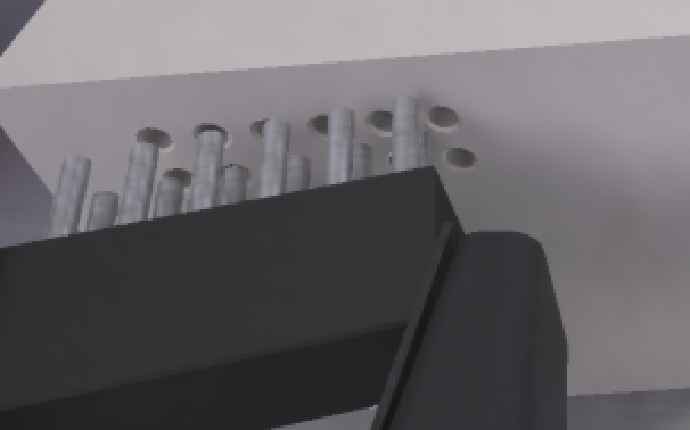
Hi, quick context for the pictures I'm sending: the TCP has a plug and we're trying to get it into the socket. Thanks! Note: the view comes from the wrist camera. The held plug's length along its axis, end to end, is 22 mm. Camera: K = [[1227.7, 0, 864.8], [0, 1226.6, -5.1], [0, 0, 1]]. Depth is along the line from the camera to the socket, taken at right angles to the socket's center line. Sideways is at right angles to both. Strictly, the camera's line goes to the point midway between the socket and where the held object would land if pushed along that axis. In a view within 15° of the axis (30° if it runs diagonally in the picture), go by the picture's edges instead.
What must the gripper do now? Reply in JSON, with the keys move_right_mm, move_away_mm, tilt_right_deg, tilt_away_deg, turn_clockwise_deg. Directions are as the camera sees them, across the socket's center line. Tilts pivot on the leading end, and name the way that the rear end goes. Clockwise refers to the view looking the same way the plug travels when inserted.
{"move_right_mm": 3.8, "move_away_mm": 2.2, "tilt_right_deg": -16, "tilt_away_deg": 0, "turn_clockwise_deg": -4}
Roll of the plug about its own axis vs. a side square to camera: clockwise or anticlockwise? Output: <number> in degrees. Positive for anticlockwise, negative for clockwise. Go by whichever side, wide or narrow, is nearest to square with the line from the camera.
+22.3
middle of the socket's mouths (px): [309, 150]
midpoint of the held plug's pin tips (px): [255, 150]
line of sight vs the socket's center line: 50.5 deg
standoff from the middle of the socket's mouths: 3.7 mm
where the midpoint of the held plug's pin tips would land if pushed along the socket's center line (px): [272, 118]
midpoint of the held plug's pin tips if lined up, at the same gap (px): [294, 182]
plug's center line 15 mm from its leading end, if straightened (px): [179, 297]
